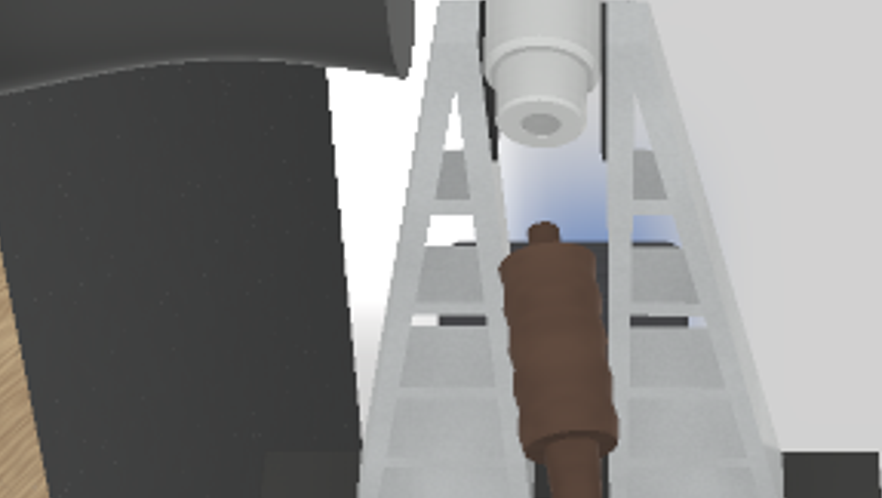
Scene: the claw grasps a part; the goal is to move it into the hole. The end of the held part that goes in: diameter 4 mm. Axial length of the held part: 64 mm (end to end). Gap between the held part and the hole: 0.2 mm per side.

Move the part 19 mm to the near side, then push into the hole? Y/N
No. Tilt the part's tail end 7° left, pivoting on its leading end. Then make that move, and slide it straight in.
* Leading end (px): (543, 229)
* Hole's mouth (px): (541, 125)
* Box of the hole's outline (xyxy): [521, 113, 560, 135]
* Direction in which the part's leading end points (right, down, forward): [-0.13, -0.94, 0.30]
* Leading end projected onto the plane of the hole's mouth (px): (543, 209)
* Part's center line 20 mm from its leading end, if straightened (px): (540, 377)
